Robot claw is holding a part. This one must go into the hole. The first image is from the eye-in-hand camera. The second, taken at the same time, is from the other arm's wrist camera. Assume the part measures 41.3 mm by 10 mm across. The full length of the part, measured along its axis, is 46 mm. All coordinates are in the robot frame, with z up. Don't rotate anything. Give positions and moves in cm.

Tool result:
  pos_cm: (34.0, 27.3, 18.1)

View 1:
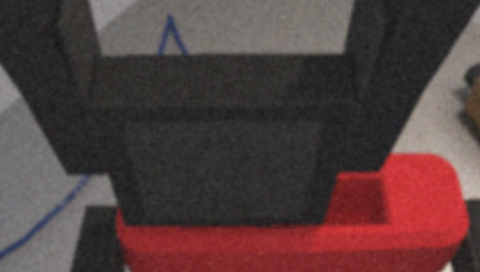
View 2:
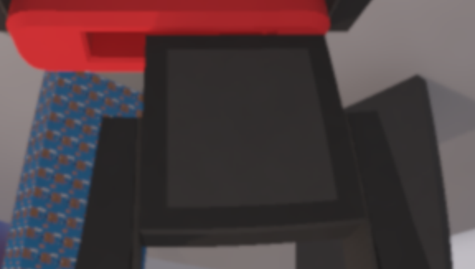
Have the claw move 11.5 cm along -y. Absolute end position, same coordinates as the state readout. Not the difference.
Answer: (34.0, 15.8, 18.1)
